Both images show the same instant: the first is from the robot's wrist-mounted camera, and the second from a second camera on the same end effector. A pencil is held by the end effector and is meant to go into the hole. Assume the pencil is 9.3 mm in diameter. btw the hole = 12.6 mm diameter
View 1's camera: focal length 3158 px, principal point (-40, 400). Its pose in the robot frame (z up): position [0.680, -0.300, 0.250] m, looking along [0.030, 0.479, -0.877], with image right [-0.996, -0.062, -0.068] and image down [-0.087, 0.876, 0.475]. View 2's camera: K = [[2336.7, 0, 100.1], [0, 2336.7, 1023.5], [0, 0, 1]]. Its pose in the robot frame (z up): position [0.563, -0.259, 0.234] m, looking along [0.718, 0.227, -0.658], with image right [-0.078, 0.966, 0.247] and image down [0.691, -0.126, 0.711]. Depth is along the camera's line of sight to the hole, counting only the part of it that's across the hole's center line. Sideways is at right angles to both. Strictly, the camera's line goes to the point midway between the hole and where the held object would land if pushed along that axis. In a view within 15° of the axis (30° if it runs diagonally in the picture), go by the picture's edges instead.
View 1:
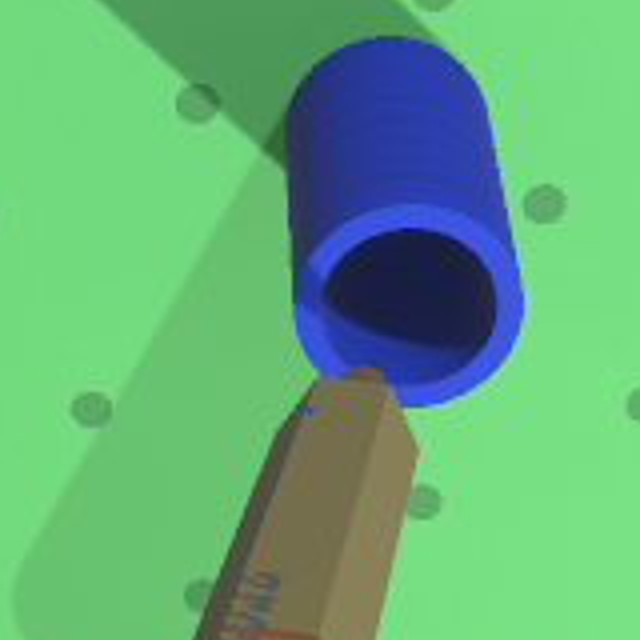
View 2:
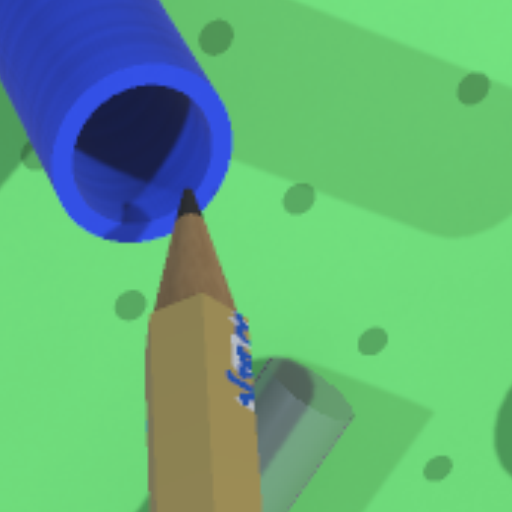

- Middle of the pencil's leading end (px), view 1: (370, 367)
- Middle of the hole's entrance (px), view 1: (408, 308)
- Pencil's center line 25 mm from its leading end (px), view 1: (340, 461)
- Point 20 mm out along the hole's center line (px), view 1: (425, 446)
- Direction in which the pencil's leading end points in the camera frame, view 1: [0.20, -0.25, 0.95]
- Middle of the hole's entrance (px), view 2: (142, 155)
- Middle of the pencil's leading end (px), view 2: (188, 192)
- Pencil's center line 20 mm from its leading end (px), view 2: (196, 341)
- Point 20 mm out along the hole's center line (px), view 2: (206, 271)
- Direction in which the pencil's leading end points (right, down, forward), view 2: [-0.01, -0.82, 0.58]
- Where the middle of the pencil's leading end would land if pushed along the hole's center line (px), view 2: (180, 179)
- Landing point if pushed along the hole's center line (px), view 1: (369, 351)
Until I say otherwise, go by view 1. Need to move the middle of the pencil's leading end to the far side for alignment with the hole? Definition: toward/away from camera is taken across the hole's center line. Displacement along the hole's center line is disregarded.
No
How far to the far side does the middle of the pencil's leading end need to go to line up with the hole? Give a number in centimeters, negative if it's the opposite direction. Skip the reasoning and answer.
-0.31
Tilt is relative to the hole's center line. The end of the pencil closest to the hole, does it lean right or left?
It leans right.
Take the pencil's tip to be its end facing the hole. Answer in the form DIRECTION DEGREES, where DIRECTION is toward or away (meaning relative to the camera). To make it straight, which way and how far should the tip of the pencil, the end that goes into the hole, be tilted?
toward 15
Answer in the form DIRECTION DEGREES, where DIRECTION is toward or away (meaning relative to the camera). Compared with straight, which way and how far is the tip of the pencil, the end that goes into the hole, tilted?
away 15
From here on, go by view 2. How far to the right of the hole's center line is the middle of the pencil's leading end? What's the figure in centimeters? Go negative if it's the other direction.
0.18
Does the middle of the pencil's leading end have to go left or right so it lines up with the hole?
Left
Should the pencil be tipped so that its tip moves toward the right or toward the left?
Its tip should move toward the left.
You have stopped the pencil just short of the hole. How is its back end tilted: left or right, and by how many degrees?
Left, 16°
